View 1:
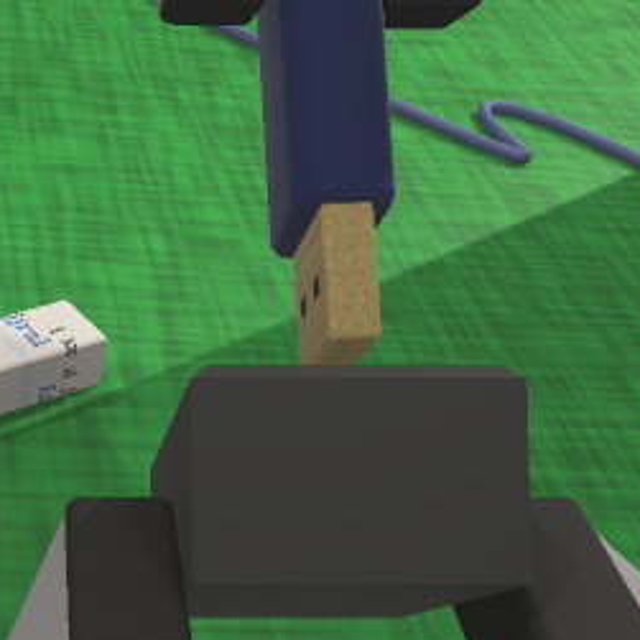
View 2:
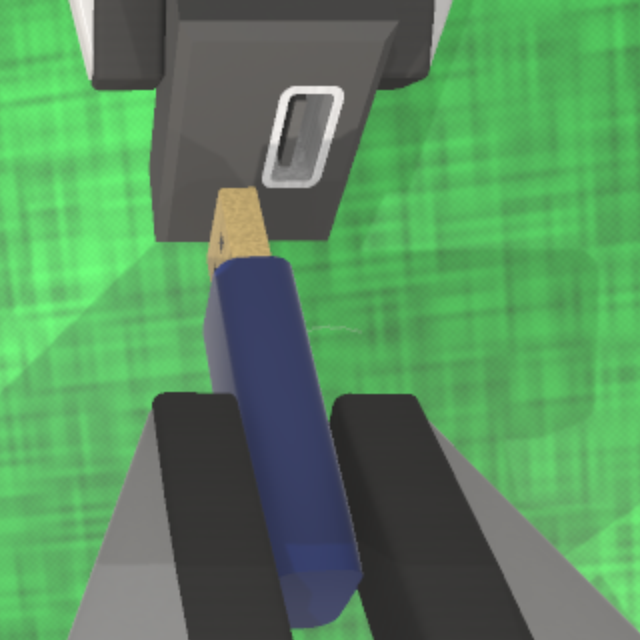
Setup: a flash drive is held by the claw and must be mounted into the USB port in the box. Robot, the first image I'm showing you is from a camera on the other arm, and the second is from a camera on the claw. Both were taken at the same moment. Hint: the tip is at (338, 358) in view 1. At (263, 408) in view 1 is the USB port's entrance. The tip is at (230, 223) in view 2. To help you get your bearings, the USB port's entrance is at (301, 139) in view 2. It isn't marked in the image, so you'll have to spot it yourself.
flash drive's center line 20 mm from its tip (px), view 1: (325, 144)
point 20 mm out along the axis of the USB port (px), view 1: (260, 176)
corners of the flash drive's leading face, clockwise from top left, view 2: (218, 187), (256, 185), (240, 257), (205, 258)
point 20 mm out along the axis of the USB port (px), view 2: (326, 261)
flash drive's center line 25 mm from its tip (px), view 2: (262, 386)
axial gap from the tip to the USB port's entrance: 6.5 mm
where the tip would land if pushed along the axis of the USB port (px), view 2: (224, 187)
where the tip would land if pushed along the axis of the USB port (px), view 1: (340, 429)
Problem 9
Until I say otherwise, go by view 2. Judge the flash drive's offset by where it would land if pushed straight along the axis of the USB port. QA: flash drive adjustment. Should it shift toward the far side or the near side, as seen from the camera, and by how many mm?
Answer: Near side, 4.5 mm
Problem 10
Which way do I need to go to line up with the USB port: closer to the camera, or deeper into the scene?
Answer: Closer to the camera.
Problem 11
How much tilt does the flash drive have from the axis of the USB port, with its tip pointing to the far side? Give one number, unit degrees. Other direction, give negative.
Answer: -1
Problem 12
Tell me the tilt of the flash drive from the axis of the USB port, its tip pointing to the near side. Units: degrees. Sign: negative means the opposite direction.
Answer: 1
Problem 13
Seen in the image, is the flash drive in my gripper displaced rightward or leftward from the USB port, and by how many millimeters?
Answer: Leftward, 10.1 mm
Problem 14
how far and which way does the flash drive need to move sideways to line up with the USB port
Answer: 10.1 mm right
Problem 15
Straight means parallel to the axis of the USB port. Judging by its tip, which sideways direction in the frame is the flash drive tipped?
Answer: Left
